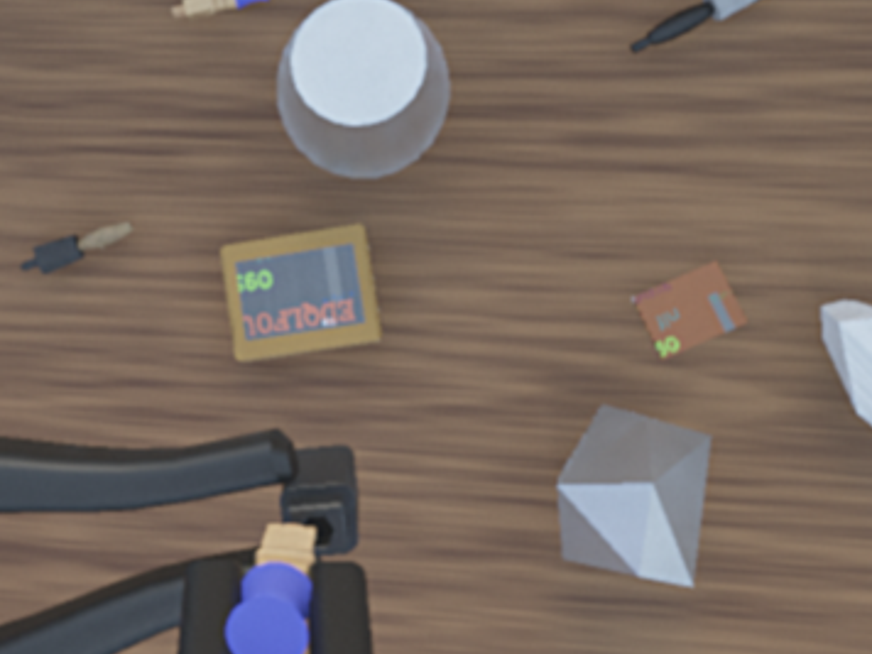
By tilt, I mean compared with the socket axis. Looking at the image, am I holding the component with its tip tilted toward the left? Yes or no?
No
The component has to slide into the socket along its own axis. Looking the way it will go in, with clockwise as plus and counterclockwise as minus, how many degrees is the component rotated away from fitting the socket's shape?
+10°
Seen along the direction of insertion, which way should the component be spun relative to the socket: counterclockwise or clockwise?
It should be spun counterclockwise.
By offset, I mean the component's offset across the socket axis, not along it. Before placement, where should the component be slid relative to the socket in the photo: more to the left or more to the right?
It should be slid more to the right.
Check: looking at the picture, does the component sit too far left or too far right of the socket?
Too far left
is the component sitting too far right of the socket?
no
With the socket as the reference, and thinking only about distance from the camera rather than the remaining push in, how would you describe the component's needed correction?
Closer to the camera
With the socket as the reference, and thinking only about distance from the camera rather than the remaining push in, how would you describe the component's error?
Further from the camera than the target
